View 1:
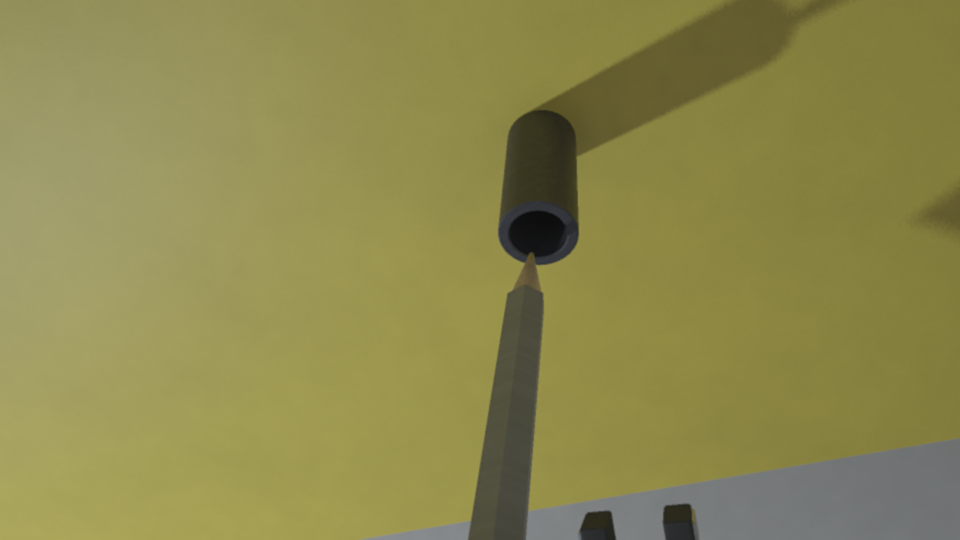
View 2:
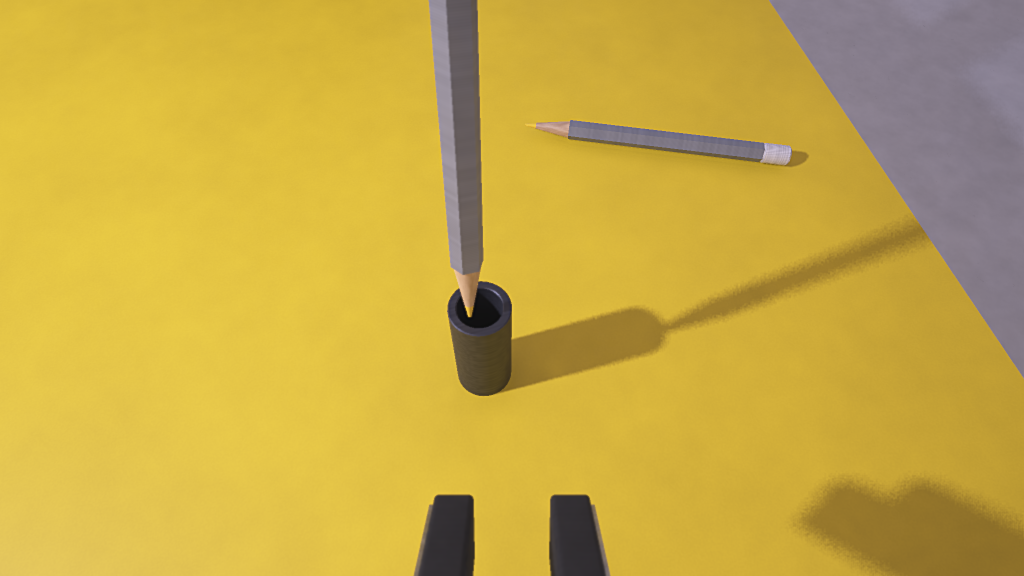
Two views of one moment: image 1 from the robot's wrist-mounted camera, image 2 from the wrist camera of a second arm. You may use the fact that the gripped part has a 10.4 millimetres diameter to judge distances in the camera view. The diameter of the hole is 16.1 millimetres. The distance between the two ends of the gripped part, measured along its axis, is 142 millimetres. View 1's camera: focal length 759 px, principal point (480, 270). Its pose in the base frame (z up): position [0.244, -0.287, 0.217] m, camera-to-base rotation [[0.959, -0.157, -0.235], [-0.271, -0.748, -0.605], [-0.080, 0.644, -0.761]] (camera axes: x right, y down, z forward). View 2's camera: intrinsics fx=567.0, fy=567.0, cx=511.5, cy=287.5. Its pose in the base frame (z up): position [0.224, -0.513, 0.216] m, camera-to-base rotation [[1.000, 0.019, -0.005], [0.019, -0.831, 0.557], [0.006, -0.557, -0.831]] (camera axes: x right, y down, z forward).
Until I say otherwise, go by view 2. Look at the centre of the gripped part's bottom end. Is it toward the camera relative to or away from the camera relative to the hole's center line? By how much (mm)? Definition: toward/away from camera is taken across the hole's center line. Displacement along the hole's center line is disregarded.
toward, 4.2 mm

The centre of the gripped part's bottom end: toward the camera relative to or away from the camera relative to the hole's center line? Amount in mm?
toward, 4.2 mm

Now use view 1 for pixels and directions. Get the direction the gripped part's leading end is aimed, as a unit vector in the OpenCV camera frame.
[0.12, -0.51, 0.86]

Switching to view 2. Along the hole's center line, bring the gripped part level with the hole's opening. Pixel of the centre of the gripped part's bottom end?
(470, 318)

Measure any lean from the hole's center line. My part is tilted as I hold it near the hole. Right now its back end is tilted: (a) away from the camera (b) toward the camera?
a

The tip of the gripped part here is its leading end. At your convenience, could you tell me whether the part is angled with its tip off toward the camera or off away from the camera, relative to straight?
Toward

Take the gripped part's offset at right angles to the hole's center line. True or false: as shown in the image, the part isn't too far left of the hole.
False

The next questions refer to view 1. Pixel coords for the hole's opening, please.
(538, 235)

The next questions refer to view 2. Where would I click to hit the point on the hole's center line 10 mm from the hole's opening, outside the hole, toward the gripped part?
(478, 291)

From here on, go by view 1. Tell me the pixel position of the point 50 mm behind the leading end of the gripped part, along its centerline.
(518, 364)

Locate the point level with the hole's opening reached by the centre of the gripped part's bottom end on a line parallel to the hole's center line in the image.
(531, 249)

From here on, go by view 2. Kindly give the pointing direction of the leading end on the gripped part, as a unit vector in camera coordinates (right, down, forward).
[-0.02, 0.69, 0.72]

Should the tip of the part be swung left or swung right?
It should be swung right.

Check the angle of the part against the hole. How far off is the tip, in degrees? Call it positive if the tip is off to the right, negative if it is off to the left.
-2°

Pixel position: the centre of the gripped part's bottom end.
(469, 315)

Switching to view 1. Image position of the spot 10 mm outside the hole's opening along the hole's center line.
(537, 258)

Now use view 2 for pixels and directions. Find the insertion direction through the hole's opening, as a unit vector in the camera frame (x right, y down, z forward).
[-0.01, 0.56, 0.83]

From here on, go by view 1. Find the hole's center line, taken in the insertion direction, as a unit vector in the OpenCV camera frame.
[0.08, -0.64, 0.76]

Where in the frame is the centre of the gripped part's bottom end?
(531, 254)

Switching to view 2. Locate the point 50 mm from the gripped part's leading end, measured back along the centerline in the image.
(463, 195)

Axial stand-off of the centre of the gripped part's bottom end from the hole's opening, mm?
1.9 mm

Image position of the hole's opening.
(479, 307)
